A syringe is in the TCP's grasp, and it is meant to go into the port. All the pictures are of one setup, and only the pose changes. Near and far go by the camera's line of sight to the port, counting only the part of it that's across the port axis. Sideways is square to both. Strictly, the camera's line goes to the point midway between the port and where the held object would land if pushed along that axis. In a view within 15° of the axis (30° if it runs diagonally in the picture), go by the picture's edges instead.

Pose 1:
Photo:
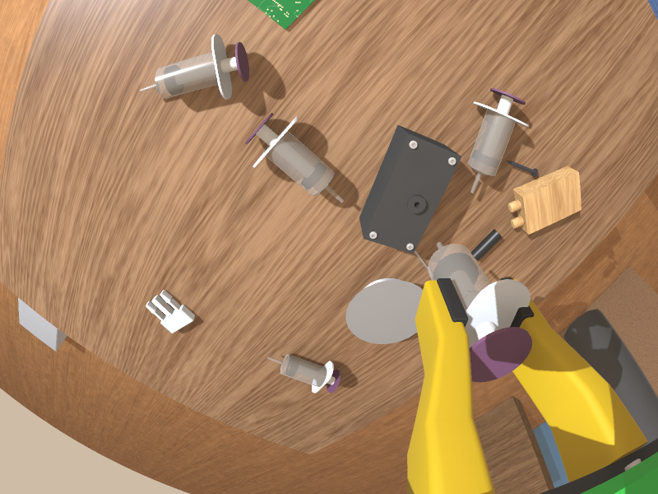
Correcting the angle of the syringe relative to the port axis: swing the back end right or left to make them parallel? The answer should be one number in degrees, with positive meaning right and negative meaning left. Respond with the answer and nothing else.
0
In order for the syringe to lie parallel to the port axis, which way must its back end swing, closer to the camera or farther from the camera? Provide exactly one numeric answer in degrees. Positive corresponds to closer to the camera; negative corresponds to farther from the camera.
0
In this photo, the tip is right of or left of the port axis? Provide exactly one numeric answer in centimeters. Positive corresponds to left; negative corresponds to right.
0.07
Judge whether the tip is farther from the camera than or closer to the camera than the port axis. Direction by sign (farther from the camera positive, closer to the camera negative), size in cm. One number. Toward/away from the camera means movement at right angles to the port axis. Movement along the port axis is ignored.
0.10
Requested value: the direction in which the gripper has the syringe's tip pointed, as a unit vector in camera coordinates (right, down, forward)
[0.00, -0.51, 0.86]
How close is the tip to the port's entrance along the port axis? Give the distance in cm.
5.25 cm

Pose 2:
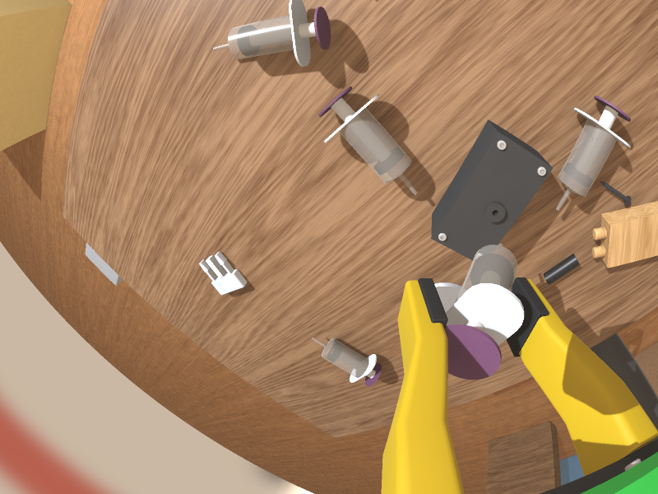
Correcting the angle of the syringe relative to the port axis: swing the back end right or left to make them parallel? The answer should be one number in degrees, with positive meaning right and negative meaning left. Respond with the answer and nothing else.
16
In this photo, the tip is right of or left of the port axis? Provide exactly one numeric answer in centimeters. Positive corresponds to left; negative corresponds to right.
0.25
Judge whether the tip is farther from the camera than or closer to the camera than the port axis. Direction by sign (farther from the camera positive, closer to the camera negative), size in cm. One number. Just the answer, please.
0.75
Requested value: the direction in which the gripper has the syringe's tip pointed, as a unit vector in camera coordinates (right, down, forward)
[0.55, -0.50, 0.67]
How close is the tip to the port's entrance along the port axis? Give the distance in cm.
2.44 cm

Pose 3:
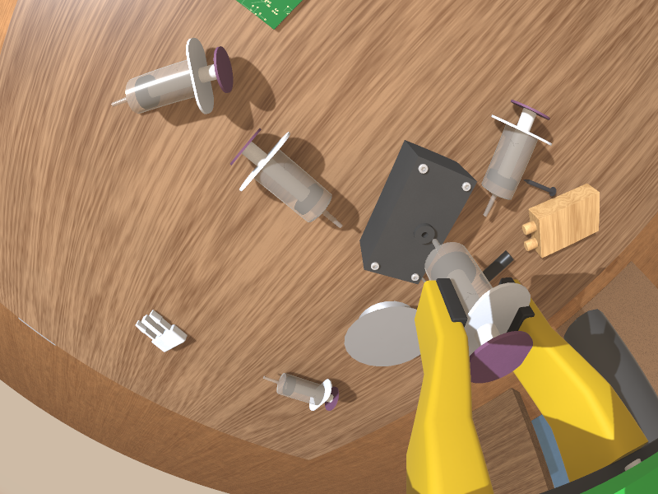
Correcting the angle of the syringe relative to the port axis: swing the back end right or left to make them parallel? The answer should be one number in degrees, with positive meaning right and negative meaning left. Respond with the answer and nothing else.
-3
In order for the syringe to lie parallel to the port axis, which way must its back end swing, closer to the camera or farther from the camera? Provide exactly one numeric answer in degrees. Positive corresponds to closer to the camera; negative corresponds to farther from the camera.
2
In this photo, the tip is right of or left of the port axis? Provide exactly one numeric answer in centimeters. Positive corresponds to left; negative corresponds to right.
-0.36
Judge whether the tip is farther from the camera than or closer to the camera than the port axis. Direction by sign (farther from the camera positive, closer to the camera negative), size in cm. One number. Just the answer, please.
-0.75
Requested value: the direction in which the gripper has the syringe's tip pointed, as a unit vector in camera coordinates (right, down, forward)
[-0.06, -0.55, 0.84]
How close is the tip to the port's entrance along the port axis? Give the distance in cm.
2.01 cm

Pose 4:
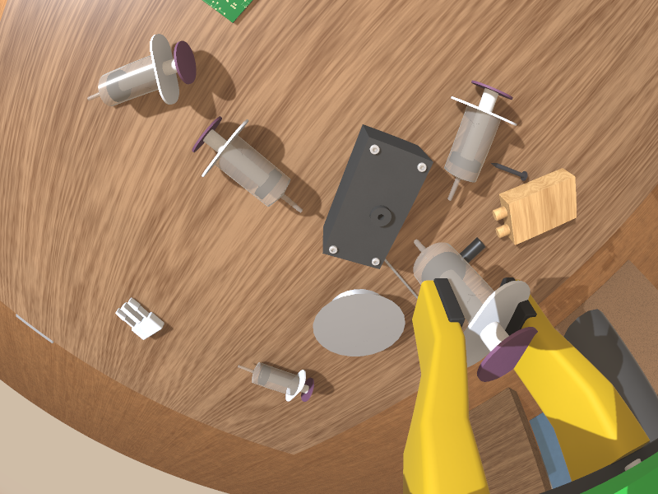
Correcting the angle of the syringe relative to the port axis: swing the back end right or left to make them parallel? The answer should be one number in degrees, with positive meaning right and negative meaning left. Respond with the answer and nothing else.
-13
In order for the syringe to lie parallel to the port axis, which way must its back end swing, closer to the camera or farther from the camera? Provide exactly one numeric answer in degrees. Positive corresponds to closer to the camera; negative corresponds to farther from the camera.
7
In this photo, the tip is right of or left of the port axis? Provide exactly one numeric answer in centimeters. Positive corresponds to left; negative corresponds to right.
-1.43
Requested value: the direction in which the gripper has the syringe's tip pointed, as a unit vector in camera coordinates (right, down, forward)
[-0.26, -0.54, 0.80]
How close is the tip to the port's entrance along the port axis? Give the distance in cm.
2.91 cm

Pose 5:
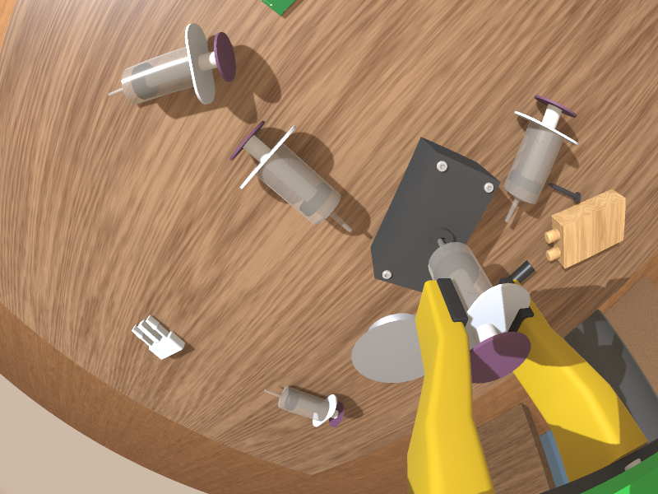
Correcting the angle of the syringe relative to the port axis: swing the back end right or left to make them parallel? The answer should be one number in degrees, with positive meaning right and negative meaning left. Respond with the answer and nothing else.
-1
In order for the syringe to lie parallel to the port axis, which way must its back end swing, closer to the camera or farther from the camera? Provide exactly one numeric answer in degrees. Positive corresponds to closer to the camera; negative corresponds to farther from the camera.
3
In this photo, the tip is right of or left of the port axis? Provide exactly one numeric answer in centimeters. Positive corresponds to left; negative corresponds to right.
0.14
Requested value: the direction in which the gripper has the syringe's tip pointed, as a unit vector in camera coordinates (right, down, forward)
[0.00, -0.55, 0.84]
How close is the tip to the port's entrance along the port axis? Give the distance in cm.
0.02 cm

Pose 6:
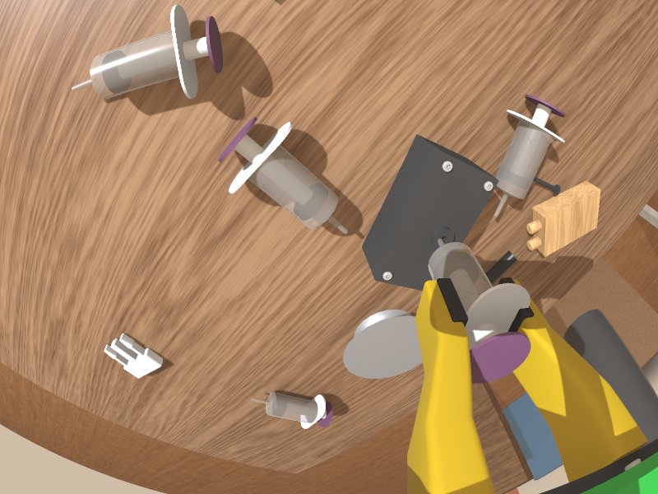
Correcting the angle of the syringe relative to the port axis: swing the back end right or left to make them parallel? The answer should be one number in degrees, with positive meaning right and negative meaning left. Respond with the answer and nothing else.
5
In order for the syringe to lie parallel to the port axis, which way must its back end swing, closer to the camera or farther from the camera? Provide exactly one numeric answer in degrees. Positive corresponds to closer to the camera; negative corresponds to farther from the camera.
-5
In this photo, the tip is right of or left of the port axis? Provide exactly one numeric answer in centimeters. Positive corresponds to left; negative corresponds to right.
0.22
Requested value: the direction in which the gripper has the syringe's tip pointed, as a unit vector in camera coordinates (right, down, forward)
[0.00, -0.55, 0.84]
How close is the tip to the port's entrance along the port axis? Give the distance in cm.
0.07 cm

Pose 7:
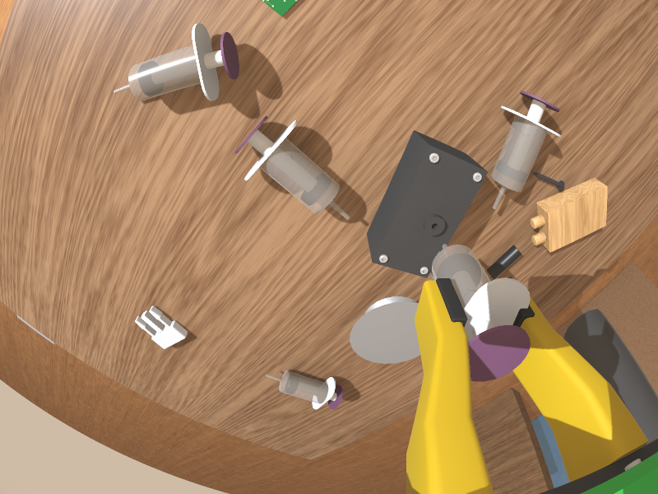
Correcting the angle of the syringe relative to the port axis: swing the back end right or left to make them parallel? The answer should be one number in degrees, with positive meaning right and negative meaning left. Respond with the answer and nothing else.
1
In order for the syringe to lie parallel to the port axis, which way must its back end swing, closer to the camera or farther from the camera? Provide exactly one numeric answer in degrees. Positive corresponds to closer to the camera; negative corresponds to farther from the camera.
-5
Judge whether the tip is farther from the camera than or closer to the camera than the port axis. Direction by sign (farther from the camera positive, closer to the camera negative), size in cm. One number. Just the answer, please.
0.27
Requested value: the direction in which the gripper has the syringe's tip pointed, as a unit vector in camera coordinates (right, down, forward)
[0.06, -0.49, 0.87]
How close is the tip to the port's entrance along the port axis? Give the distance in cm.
1.78 cm

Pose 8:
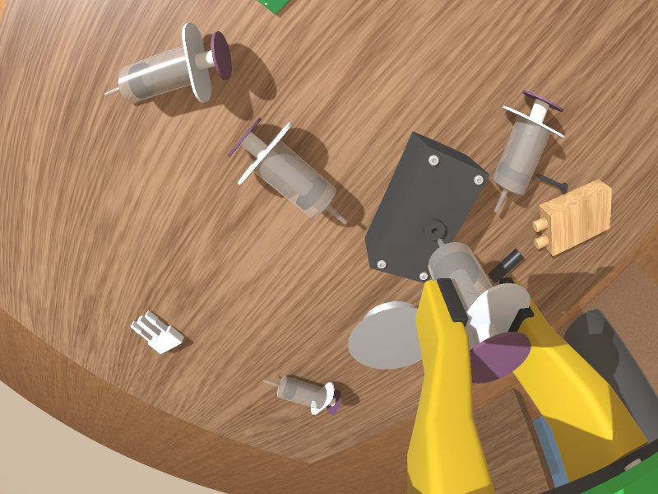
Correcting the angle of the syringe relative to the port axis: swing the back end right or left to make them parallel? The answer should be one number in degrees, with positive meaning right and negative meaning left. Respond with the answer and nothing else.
0
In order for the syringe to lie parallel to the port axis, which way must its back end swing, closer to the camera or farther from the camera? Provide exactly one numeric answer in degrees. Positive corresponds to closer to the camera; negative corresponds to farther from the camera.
0
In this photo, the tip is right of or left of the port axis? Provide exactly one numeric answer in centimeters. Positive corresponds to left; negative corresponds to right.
0.00
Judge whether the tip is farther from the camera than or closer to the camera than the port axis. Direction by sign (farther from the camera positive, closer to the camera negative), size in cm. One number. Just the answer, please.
0.00
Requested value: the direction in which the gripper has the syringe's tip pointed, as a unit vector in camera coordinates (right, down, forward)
[0.00, -0.55, 0.84]
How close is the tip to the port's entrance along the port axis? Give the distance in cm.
1.06 cm
